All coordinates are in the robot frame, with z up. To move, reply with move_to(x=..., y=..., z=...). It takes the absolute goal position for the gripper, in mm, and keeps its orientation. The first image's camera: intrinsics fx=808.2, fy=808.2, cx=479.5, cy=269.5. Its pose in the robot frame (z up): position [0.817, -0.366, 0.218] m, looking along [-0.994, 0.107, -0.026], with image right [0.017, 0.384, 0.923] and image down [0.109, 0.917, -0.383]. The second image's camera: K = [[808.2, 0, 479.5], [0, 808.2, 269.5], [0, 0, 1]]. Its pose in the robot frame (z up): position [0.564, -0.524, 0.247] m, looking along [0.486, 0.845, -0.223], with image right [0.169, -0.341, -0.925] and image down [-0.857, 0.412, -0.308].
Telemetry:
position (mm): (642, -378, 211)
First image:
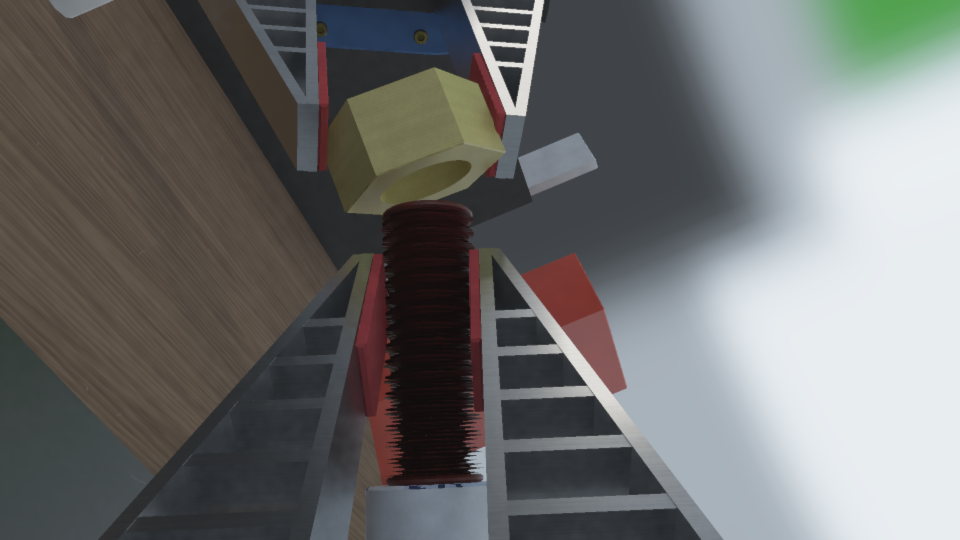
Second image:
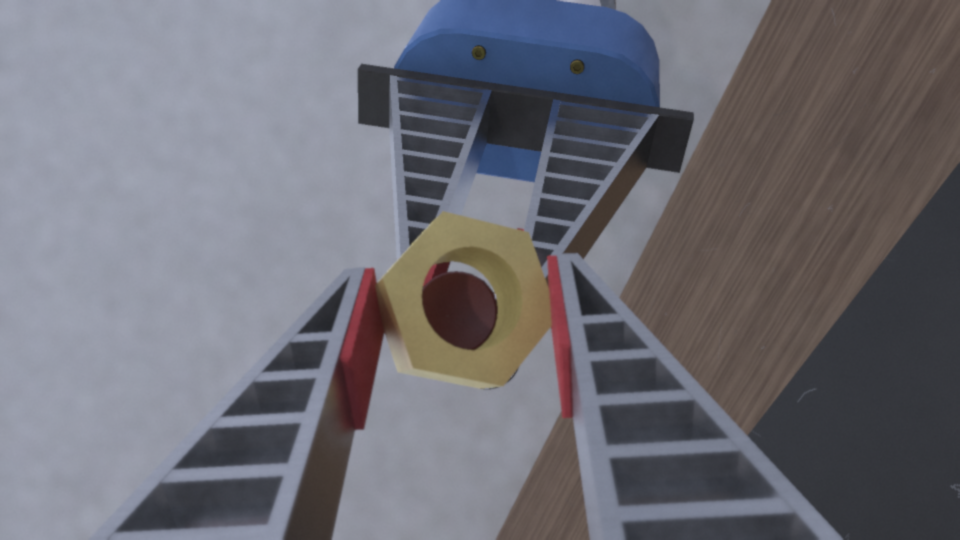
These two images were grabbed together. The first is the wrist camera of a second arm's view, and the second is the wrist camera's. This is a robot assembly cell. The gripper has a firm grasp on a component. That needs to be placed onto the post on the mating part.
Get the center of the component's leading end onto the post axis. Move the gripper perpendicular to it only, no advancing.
move_to(x=642, y=-378, z=211)
